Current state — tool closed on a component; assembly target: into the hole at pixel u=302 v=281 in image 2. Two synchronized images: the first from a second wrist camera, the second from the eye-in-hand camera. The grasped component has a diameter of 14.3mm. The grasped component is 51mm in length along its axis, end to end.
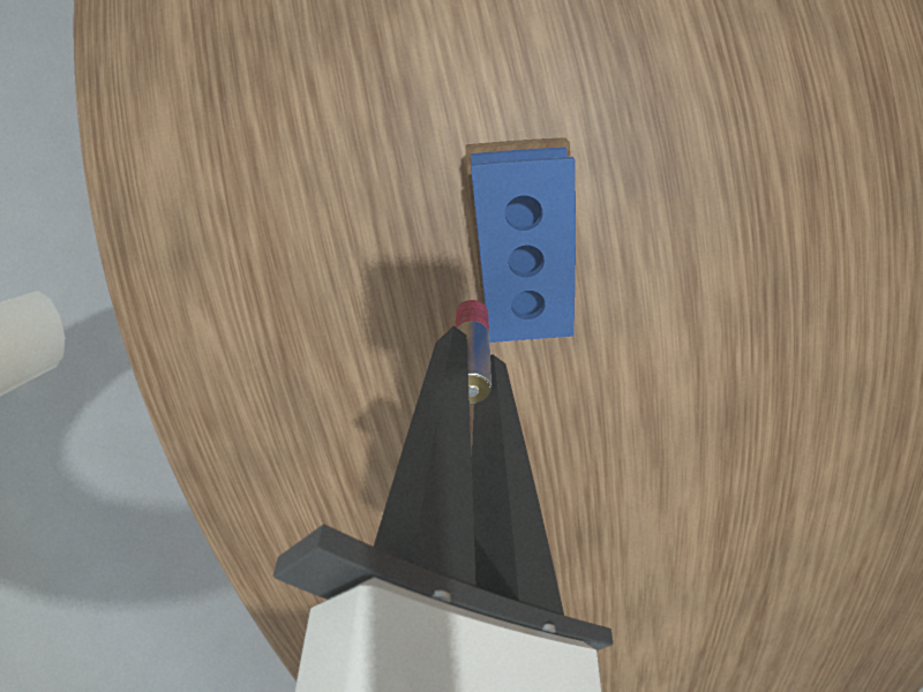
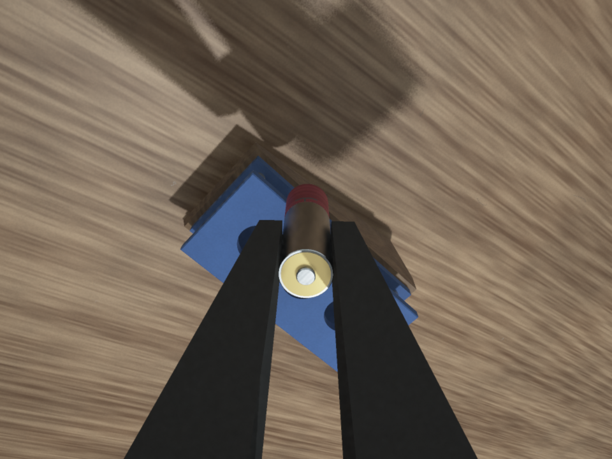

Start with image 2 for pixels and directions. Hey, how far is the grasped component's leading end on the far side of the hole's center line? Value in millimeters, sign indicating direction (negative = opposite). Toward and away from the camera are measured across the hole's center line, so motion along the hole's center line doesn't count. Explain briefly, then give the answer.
Image 2: tip at [307, 203], hole at [302, 281]
Image 1: tip at [472, 313], hole at [526, 261]
Let g be the gap along the axis, d the offset away from image 2's camera, and s the offset to the right in image 2
s ≈ 1.0 mm
In image 2 it looks -26.6 mm out along the axis: 0.5 g + 0.87 d = -26.6
In image 1 it looks 17.1 mm out along the axis: 0.46 g - 0.49 d - 0.74 s = 17.1
Solving: g = 3.9 mm, d = -32.8 mm
Final answer: -32.8
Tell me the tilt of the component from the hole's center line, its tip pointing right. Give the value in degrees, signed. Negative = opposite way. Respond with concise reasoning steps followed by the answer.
Tip at [307, 203]
50 mm back along its center line: [305, 274]
If it were straight, that would be at [305, 274]
The difference has a component of 0.0 px left
At about 3.91 px/mm, that's 0.0 / 3.91 = 0.0 mm
Its tail end leans asin(0.0 / 50) = 0° that way
Final answer: 0
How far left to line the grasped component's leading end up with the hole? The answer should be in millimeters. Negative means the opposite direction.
1.0
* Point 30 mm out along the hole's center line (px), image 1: [534, 298]
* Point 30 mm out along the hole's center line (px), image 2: [300, 328]
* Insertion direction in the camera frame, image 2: [0.01, -0.41, 0.91]
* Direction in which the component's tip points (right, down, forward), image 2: [0.01, -0.41, 0.91]
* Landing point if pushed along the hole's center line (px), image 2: [307, 199]
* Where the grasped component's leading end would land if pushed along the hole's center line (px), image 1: [472, 308]
